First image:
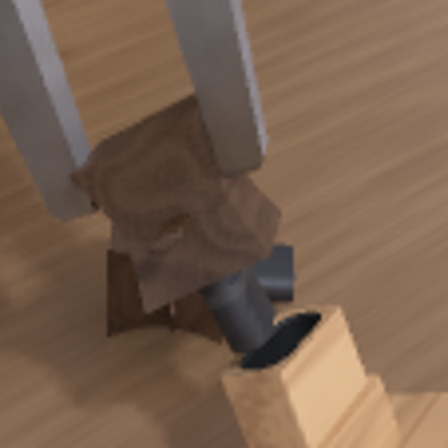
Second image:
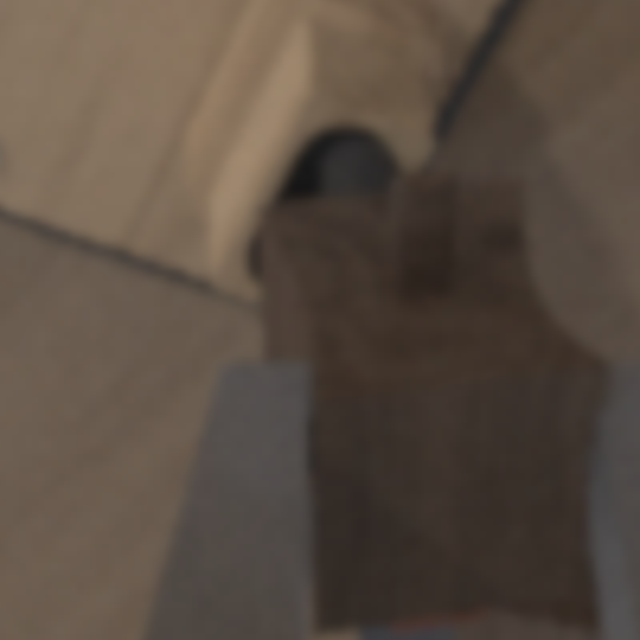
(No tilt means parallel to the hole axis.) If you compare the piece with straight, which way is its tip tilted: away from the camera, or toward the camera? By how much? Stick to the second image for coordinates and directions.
Toward the camera, 4 degrees
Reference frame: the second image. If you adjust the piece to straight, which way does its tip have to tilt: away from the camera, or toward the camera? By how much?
Away from the camera, 4 degrees
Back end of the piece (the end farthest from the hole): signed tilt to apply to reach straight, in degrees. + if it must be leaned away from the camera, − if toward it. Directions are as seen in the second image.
-4°
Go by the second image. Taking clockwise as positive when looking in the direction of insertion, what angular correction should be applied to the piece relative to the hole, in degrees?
25°
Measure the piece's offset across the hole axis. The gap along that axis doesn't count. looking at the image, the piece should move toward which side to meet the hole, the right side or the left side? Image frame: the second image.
the left side
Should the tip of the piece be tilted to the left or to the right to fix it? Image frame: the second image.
The tip should be tilted to the right.
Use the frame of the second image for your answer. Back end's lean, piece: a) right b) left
a
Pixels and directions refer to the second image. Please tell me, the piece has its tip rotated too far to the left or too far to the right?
Too far to the left.
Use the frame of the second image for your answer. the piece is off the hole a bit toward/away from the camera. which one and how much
toward, 2 mm
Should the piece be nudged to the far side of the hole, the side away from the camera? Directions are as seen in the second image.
Yes
